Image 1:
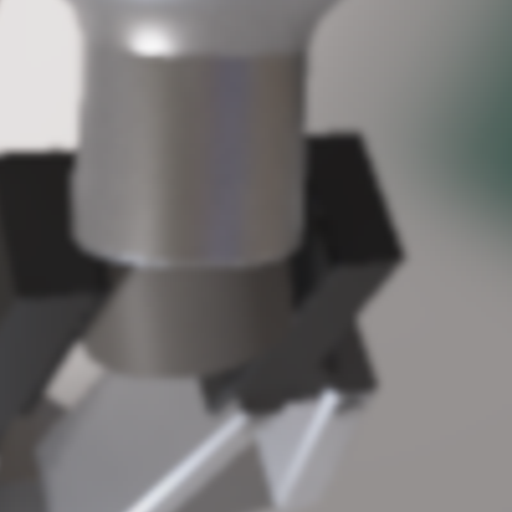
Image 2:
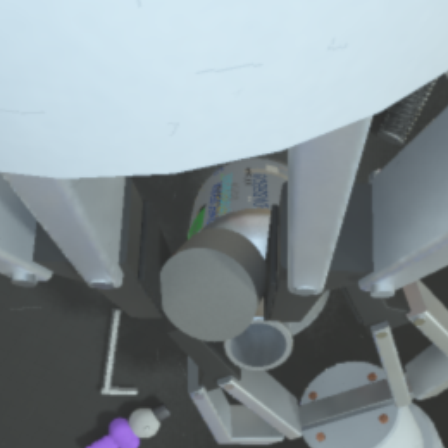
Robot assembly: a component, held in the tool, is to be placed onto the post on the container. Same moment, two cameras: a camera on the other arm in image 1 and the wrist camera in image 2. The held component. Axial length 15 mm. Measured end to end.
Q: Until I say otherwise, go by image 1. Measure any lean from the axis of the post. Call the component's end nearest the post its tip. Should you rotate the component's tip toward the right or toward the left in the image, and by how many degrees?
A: Toward the right, 9.0°
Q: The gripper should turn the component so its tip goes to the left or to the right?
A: So the tip goes to the right.
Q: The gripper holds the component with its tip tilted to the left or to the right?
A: The tip is tilted to the left.
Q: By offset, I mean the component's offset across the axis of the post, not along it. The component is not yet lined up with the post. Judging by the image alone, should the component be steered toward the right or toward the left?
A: Toward the right
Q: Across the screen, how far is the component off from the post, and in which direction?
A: 1.7 mm to the left
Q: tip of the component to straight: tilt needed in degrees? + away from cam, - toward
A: +11.7°
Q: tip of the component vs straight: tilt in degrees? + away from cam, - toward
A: -11.7°
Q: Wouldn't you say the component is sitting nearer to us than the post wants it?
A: No
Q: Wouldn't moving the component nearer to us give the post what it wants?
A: Yes
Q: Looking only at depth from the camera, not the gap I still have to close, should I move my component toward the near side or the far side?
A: Toward the near side.
